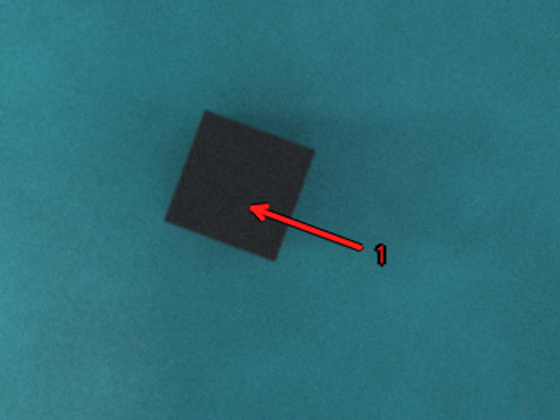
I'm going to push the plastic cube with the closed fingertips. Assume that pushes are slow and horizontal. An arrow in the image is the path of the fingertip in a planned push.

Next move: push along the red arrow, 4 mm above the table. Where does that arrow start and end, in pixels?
From [360, 247] to [252, 208]

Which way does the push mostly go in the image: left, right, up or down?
left

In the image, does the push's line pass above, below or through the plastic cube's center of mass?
Below it

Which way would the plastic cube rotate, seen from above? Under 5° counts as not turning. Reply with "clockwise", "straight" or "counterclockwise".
clockwise
